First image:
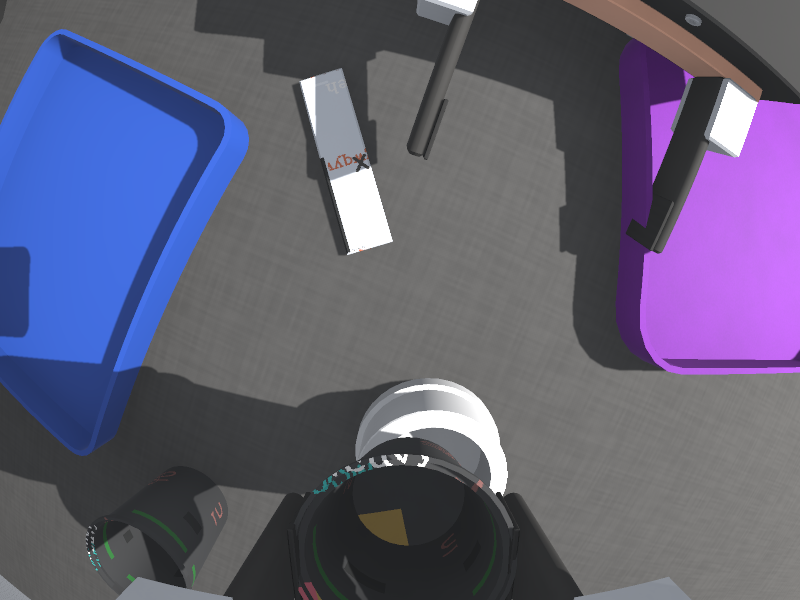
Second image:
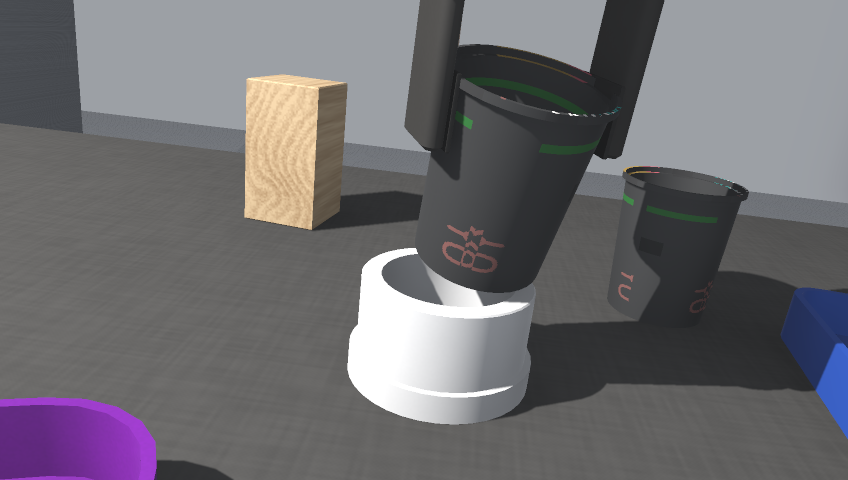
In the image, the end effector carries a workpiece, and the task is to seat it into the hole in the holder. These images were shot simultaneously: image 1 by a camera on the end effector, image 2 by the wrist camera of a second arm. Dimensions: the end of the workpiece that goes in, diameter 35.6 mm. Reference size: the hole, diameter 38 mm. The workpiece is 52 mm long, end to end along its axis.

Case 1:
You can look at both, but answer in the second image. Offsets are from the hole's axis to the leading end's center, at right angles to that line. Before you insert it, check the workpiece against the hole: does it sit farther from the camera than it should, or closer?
Farther

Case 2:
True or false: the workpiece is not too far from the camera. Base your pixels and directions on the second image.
False

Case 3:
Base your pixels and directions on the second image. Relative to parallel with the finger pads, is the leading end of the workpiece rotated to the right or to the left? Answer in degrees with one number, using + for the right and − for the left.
-1.8

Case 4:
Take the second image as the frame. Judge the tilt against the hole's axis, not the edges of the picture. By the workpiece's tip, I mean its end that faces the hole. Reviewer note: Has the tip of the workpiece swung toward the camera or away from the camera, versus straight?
The tip has swung 13.2° away from the camera.

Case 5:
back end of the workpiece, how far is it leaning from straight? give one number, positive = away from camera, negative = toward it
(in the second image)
-13.2°

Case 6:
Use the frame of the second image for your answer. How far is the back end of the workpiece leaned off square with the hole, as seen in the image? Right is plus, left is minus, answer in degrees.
7.8°

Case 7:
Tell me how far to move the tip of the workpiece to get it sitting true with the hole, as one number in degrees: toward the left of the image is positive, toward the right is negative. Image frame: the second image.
-7.8°

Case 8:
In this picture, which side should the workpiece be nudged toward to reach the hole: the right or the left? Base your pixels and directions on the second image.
It should be nudged toward the left.

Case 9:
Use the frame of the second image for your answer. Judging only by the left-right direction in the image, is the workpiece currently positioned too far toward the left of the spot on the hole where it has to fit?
No

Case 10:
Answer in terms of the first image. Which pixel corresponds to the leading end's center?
[408, 494]

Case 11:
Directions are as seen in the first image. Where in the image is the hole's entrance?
[431, 481]

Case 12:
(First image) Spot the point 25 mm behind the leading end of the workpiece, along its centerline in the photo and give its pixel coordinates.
[406, 520]

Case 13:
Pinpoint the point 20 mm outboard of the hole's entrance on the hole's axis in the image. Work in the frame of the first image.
[436, 515]

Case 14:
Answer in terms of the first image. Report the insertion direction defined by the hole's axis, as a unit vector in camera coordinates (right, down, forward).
[0.00, -0.10, 0.99]

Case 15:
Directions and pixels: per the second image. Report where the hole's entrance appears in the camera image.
[448, 277]

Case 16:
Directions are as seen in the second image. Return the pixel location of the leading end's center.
[476, 252]

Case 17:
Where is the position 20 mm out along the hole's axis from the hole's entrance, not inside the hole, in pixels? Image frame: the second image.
[457, 209]

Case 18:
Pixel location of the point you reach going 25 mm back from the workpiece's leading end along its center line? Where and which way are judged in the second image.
[501, 174]

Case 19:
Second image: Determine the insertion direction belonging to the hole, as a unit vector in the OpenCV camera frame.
[-0.10, 0.94, 0.32]

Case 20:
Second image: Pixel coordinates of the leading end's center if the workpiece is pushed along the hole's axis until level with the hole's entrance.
[473, 276]

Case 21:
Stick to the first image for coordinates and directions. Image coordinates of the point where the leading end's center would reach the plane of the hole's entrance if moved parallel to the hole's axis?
[408, 482]

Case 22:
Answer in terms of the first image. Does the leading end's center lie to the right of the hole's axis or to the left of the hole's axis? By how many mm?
7.5 mm left
